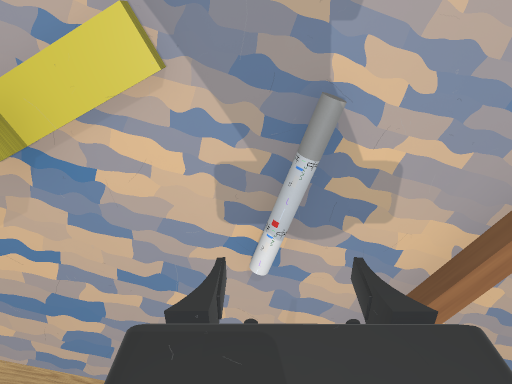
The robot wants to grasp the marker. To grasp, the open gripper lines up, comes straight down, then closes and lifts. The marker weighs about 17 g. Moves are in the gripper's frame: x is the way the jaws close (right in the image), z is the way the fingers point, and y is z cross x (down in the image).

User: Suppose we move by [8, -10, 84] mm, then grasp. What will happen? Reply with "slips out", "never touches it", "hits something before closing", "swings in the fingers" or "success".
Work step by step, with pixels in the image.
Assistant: Open fingertips: [248, 177] and [336, 177]
Their height above the table: 5 mm
Way in: clear.
The fingers overlap it by 11 mm from their tips.
Width at the pads: 20 mm
Once gripped, the pads press on it head-on.
Weight: about 17 g
Center of mass: [292, 193], 12 mm horizontally from the middle of where it's gripped
The pads can hold that.
Answer: success

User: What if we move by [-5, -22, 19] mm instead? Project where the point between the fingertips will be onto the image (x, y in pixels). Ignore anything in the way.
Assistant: [278, 208]

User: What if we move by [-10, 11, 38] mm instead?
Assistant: [266, 240]
